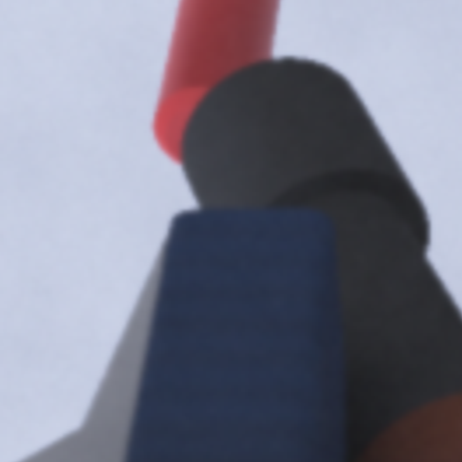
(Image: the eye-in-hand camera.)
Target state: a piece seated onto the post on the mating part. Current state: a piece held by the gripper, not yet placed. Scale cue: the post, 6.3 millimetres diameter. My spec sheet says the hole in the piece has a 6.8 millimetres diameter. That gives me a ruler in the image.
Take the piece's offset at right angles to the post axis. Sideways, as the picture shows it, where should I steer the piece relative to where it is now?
Further left
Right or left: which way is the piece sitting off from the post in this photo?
right
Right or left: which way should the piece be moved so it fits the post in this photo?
left
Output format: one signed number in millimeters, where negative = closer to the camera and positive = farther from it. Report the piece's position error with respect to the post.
-3
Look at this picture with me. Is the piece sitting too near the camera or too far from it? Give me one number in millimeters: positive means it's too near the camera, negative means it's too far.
+3 mm
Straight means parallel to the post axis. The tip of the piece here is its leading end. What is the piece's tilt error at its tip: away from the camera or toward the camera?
The tip is off by 5.1° away from the camera.
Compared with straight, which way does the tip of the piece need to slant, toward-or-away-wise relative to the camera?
Toward the camera
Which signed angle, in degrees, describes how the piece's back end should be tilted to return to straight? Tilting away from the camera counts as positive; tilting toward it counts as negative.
+5.1°
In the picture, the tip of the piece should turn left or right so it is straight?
right
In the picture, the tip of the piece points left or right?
left
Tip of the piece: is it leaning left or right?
Left.
